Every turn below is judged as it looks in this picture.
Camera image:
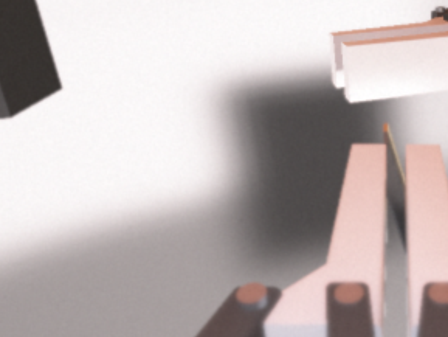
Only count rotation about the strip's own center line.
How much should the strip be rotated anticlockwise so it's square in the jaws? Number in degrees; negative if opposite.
-15
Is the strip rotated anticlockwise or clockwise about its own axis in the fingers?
anticlockwise
